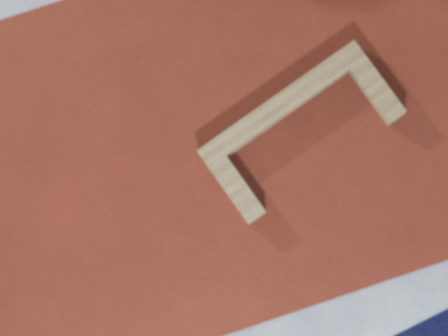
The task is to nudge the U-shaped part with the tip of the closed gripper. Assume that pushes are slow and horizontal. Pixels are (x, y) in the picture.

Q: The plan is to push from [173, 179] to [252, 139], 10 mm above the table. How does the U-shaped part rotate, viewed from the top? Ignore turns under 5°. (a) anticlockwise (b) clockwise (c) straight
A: c
